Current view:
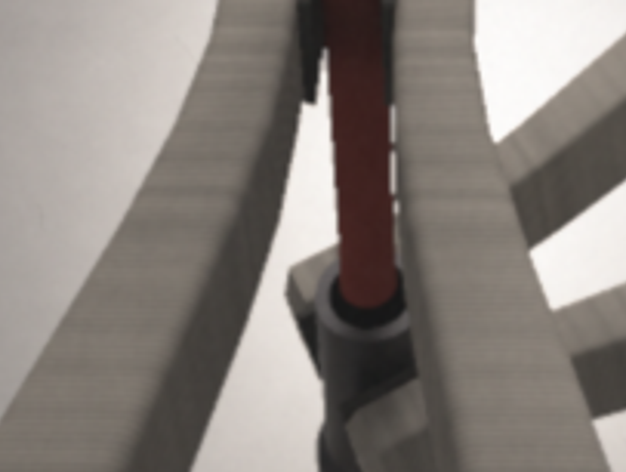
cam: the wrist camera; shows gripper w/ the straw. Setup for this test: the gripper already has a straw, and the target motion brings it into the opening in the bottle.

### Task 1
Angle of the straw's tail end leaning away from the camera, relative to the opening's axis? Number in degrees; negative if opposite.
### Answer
0

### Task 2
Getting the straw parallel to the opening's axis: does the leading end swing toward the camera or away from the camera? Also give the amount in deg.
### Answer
0 degrees

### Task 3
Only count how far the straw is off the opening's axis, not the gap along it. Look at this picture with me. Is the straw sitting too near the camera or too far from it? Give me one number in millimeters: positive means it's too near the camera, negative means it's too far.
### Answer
+1.4 mm

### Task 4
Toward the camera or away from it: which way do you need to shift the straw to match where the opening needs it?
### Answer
Away

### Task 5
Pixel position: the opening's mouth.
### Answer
(369, 293)

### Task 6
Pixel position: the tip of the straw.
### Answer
(368, 283)

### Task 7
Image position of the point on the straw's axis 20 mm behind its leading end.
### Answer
(363, 175)

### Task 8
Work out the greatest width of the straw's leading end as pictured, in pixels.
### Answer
56

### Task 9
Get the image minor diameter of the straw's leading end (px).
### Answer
47

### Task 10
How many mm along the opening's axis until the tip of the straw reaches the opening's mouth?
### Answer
4.0 mm

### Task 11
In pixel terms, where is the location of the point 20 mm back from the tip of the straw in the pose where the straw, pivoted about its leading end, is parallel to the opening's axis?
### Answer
(363, 175)

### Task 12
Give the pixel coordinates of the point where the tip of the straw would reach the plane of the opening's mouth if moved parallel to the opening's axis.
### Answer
(369, 302)
